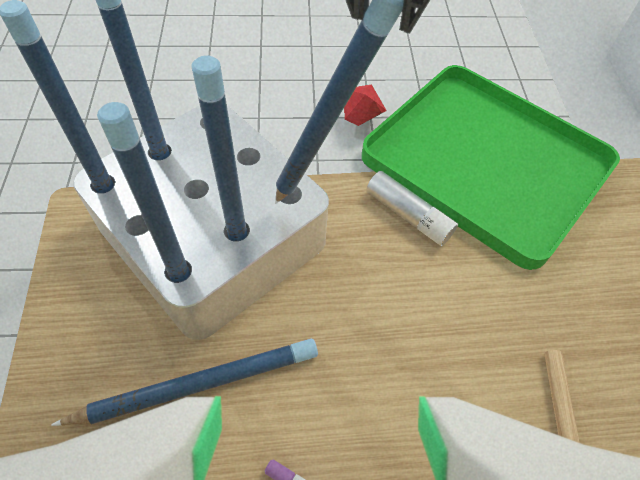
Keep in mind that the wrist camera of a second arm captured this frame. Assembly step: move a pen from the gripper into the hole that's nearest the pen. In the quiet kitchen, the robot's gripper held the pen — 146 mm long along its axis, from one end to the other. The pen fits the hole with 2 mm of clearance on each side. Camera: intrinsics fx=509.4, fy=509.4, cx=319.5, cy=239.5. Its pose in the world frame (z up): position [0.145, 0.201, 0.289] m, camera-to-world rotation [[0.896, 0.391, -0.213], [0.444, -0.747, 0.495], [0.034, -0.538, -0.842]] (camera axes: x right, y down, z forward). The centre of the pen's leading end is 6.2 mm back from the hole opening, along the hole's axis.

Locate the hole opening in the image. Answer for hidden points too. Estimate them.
(289, 194)
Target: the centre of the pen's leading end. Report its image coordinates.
(275, 203)
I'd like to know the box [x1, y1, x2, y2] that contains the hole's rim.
[277, 184, 302, 204]
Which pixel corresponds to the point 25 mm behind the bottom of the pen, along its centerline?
(288, 180)
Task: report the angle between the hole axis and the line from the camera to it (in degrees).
38
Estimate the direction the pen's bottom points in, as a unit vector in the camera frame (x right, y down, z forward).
[-0.35, 0.43, 0.83]
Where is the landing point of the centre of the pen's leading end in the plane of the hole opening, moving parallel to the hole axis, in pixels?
(276, 209)
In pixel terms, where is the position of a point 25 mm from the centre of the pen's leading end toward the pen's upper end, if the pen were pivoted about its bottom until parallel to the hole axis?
(273, 175)
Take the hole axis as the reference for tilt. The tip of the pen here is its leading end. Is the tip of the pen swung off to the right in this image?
No.
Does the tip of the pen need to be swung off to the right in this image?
Yes.
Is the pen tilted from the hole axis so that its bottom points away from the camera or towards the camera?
away
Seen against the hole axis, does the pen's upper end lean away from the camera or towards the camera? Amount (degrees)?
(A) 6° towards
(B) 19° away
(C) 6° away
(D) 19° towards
A
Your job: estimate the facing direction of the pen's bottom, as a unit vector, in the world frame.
[-0.32, -0.07, -0.94]
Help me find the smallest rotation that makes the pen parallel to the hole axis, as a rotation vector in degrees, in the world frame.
[4, -19, 0]
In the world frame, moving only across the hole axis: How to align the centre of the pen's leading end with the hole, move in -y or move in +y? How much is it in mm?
13.7 mm +y
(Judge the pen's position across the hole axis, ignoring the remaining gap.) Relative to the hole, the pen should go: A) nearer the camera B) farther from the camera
B
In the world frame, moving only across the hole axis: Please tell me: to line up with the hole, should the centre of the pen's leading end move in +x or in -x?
+x
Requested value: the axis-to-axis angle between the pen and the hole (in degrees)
19
